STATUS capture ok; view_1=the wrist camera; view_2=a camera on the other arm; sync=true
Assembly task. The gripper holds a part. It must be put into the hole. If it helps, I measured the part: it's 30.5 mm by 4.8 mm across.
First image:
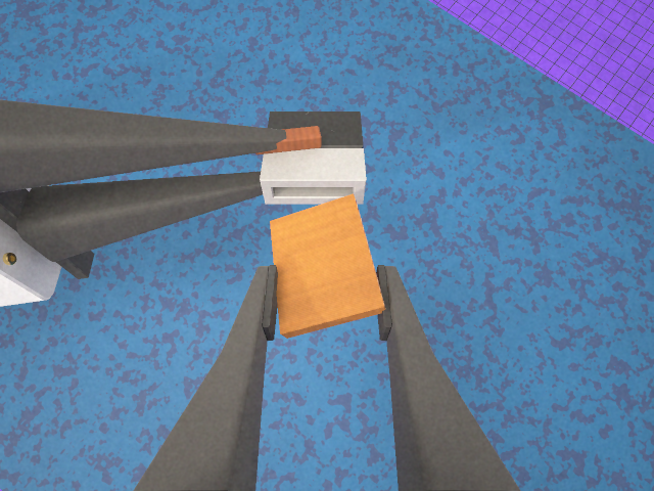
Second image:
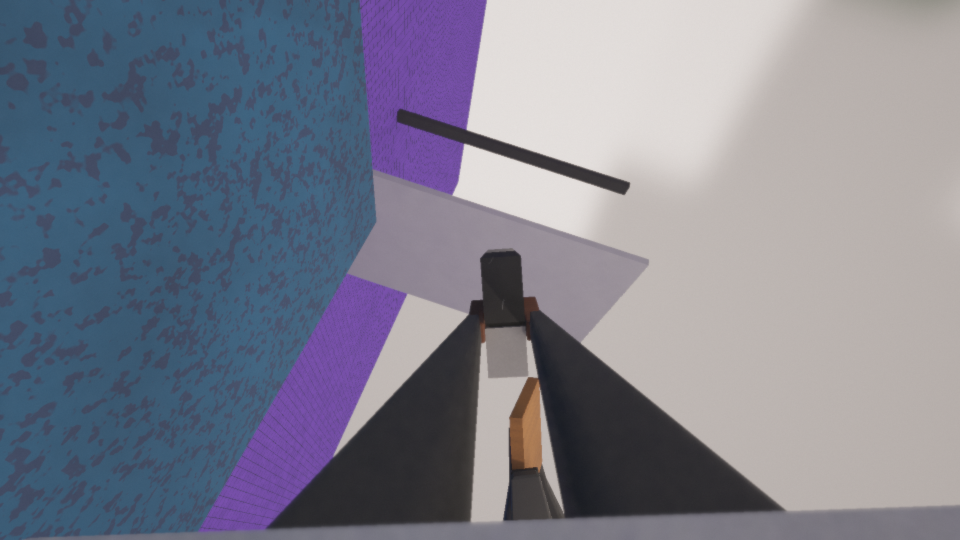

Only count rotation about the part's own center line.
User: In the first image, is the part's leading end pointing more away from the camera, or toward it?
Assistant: away
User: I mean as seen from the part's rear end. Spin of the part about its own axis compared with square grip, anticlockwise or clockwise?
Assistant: anticlockwise
